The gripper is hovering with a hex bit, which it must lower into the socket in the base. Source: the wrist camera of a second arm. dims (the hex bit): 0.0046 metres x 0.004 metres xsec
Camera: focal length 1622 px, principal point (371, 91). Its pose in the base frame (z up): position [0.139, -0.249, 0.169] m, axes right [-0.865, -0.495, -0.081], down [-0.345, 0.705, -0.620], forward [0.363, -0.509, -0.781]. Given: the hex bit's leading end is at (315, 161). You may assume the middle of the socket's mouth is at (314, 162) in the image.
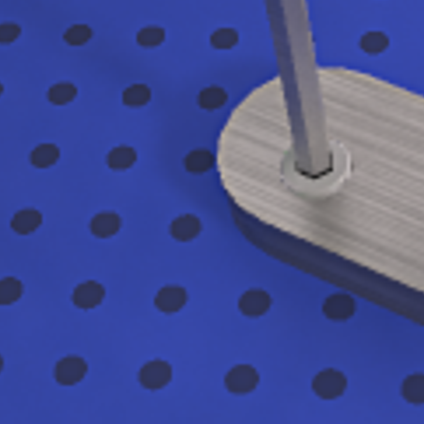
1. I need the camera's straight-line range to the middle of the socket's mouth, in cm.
19.9 cm

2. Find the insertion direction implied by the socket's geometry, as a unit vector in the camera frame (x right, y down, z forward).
[0.08, 0.62, 0.78]

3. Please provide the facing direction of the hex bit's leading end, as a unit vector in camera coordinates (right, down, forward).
[0.08, 0.62, 0.78]

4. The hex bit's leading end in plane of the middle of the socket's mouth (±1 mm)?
yes

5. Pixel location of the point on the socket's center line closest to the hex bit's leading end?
(314, 162)

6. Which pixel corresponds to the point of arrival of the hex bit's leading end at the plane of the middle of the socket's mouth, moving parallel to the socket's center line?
(315, 162)

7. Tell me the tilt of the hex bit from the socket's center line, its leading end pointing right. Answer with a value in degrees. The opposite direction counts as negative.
0

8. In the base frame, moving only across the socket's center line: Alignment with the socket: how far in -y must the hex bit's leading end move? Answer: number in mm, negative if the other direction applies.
0

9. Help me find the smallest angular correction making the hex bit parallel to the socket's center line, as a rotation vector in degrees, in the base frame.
[0, 0, 0]

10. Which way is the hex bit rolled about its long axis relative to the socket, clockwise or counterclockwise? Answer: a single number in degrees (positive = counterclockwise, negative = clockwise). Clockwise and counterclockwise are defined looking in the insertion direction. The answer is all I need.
0

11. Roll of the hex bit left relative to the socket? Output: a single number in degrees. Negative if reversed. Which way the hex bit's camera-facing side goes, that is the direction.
0

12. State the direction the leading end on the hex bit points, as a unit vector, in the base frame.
[0.00, 0.00, -1.00]

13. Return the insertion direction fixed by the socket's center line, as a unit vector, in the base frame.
[0.00, 0.00, -1.00]

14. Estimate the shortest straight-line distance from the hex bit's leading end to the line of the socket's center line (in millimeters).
0 mm
